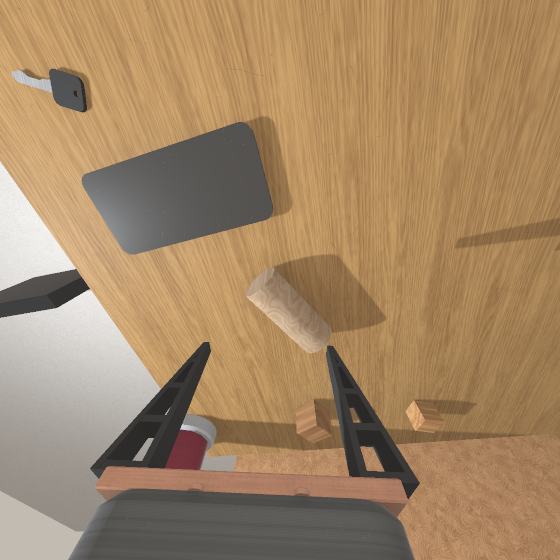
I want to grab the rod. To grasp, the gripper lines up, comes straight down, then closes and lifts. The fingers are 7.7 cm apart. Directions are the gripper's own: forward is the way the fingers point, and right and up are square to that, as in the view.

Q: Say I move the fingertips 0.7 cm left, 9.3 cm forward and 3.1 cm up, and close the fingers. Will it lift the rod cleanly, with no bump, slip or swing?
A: No.

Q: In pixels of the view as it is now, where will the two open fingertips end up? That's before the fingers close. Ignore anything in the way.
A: [229, 253] and [306, 255]

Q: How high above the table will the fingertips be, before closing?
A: 1.0 cm

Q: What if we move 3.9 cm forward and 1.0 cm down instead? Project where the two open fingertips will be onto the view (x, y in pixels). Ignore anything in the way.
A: [226, 321] and [317, 324]

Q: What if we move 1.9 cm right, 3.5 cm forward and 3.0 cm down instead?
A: [250, 342] and [338, 345]
